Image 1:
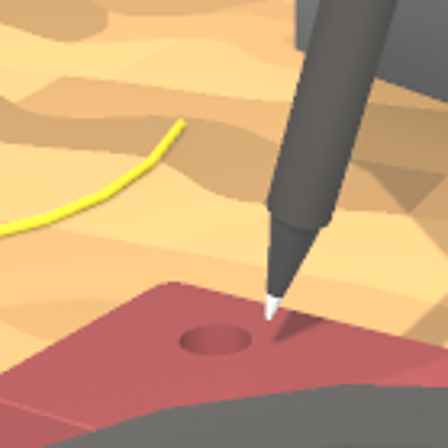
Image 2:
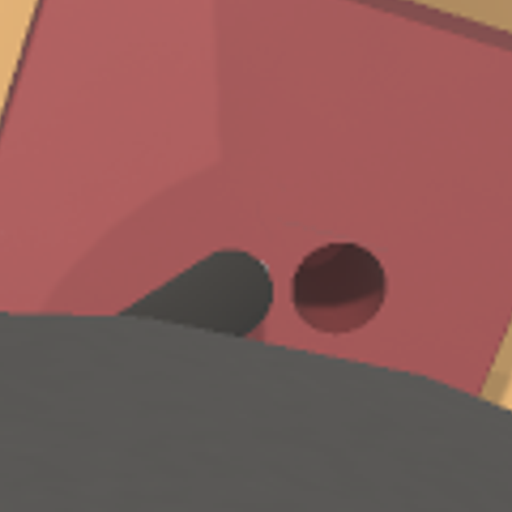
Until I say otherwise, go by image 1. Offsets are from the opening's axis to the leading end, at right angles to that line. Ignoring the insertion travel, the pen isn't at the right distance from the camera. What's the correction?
Move it farther from the camera.
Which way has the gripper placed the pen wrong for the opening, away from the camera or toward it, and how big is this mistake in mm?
Toward the camera, 6.9 mm.
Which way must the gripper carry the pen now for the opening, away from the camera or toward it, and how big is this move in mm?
Away from the camera, 6.9 mm.
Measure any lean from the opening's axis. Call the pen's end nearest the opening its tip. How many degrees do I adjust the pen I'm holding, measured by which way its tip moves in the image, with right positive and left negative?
15°
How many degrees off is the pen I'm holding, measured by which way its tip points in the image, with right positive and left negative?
-15°
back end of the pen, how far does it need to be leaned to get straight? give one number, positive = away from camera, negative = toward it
+9°
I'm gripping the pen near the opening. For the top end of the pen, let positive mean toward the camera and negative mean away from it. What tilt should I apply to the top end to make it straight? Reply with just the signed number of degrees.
-9
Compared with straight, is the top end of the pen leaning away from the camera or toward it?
Toward
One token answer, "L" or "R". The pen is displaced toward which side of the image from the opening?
R
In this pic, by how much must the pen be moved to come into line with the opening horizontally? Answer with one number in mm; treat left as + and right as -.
+8.4 mm
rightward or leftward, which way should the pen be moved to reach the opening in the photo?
leftward
